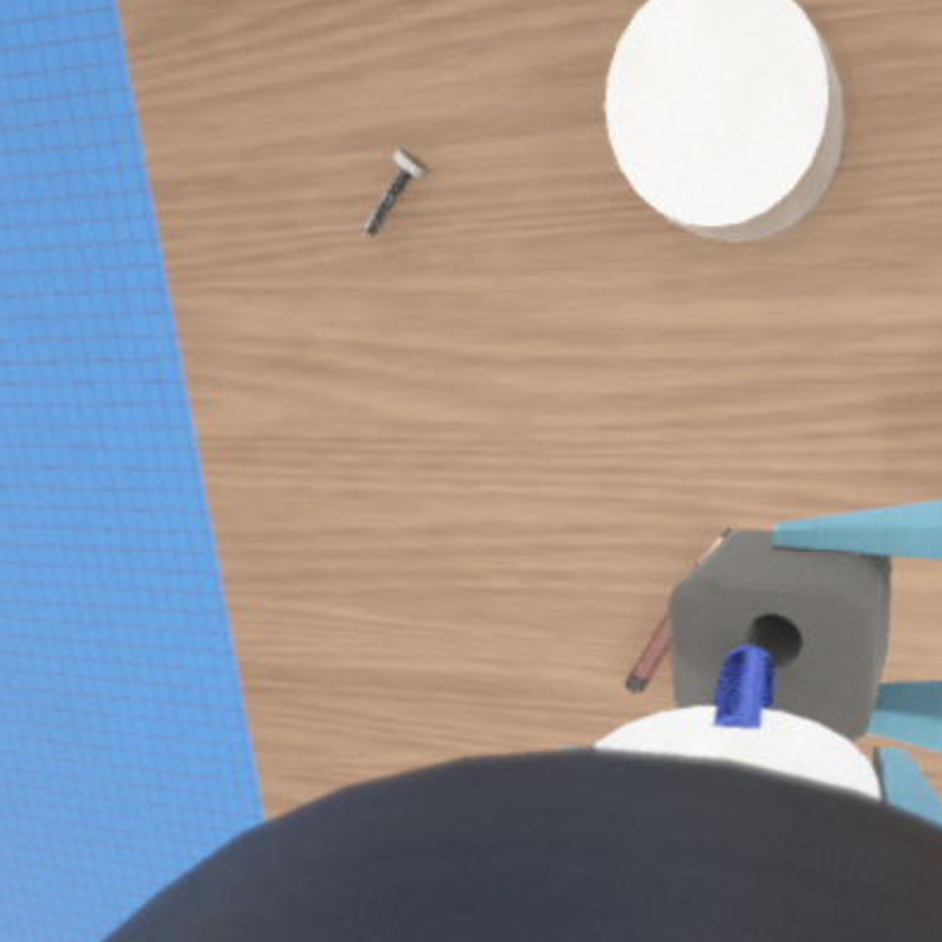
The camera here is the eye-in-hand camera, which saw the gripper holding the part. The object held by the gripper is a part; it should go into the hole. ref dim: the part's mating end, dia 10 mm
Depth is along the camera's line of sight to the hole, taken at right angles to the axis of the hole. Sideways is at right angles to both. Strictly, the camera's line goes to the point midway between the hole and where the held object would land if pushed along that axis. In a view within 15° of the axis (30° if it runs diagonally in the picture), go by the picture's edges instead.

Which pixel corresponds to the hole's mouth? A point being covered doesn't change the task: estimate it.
(773, 640)

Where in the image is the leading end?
(748, 669)

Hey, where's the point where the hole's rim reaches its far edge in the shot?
(760, 663)

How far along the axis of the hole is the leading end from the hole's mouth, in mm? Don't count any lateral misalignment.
2 mm

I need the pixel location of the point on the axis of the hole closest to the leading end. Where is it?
(770, 646)

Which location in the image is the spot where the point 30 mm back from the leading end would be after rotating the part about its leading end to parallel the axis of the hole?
(694, 760)

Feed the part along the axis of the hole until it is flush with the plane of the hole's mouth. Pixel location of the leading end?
(752, 663)

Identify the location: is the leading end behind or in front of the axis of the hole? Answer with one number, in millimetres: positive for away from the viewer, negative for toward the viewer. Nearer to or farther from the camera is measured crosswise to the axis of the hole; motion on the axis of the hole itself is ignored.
+6

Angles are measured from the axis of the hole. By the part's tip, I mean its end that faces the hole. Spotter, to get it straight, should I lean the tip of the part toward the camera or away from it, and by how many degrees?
Toward the camera, 7°

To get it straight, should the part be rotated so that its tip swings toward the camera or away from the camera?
Toward the camera
